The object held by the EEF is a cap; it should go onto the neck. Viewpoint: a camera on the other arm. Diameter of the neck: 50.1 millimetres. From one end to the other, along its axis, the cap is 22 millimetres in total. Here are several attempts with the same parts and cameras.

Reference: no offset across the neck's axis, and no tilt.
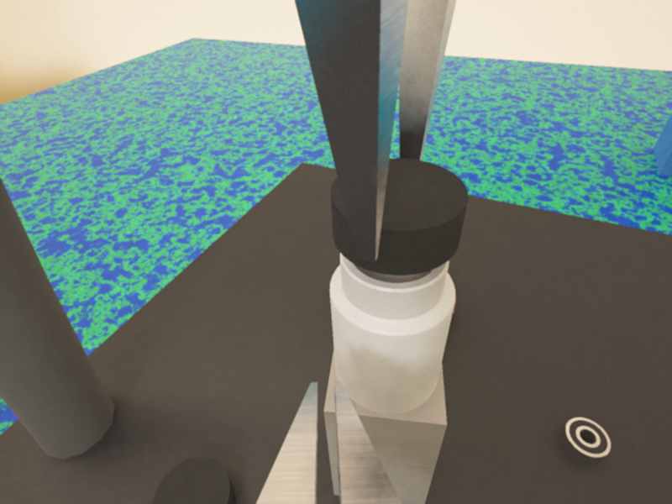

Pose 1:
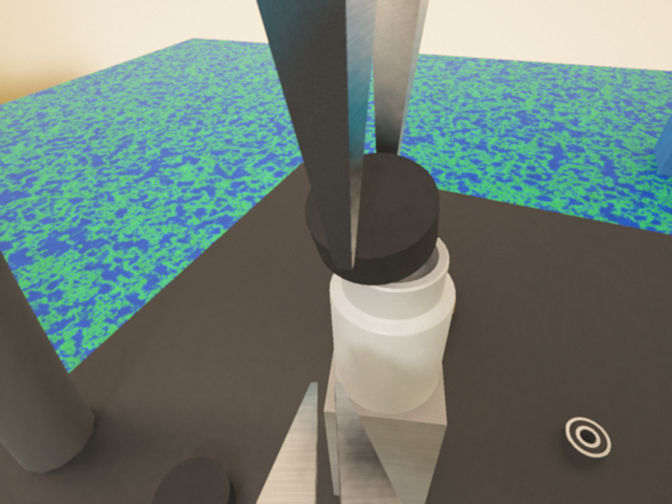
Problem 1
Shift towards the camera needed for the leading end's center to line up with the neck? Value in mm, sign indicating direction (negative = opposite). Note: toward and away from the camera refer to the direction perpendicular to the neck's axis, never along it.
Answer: 2.8
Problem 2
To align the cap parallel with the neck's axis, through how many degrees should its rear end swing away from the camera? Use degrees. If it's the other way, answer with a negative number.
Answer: 17.8
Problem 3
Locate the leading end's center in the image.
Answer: (375, 232)

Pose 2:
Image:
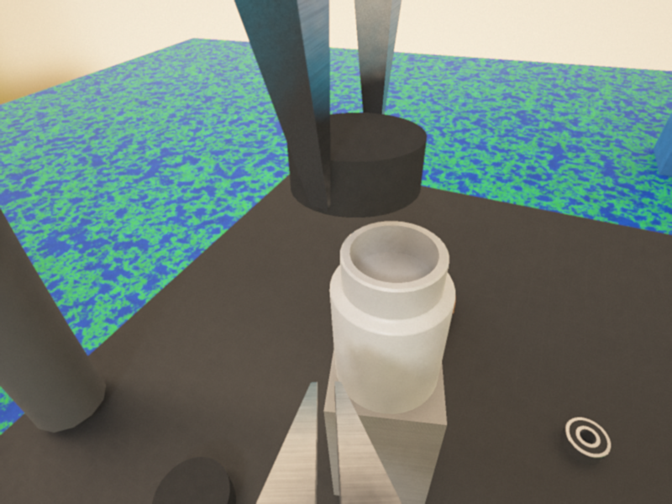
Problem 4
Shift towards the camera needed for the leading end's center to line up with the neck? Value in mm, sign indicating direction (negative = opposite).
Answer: 6.2
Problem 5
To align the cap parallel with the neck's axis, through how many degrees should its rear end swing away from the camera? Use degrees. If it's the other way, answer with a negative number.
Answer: -4.5
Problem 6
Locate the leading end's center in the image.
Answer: (355, 184)

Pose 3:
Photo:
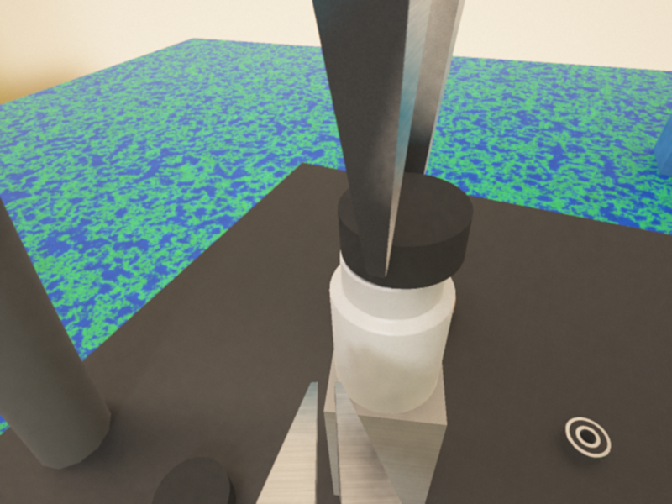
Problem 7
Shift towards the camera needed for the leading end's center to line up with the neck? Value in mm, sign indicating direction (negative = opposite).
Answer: -1.0
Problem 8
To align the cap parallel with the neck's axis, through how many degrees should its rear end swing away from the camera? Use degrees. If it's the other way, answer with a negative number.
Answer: -0.3
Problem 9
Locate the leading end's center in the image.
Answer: (401, 246)
